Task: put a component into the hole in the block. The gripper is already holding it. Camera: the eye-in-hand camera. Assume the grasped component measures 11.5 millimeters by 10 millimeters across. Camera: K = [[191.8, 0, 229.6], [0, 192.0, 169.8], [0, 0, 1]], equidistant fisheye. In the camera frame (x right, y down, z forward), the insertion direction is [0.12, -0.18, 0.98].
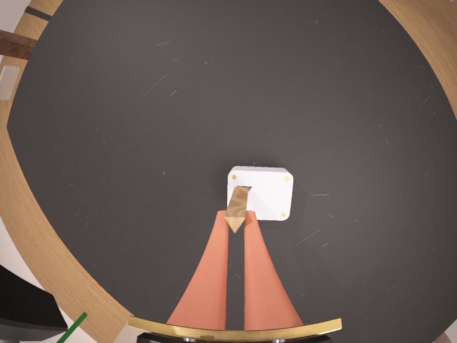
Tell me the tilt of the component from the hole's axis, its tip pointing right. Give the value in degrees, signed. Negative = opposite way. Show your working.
Tip at (241, 190)
50 mm back along its center line: (236, 214)
If it were straight, that would be at (236, 214)
The difference has a component of 0.0 px right
At about 1.69 px/mm, that's 0.0 / 1.69 = 0.0 mm
Its tail end leans asin(0.0 / 50) = 0° that way
Answer: 0
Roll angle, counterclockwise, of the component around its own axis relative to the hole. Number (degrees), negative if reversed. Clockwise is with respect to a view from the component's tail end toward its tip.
+2
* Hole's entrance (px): (244, 190)
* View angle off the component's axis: 17°
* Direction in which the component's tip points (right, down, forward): [0.12, -0.18, 0.98]
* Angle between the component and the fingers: 32°
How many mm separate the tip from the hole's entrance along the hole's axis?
Hard to tell at this size: roughly 0 to 11 mm. A closer look would help.
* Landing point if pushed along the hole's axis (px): (242, 188)
